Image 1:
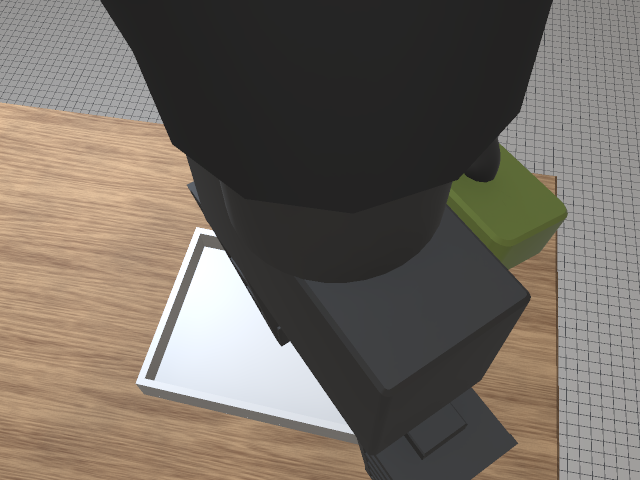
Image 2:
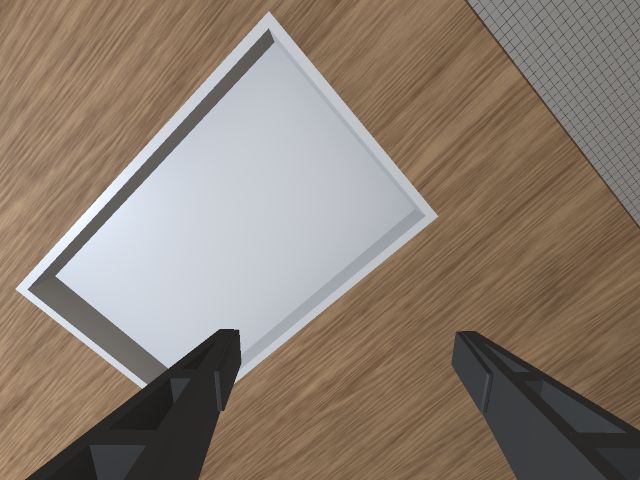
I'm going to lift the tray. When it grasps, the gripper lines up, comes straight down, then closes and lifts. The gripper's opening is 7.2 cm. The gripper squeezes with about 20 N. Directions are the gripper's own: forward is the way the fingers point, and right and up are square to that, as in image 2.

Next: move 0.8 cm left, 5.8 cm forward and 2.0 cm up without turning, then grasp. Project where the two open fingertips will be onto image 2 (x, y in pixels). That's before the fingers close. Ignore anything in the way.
(250, 240) and (395, 242)

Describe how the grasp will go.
A finger hits the tray on the way in.
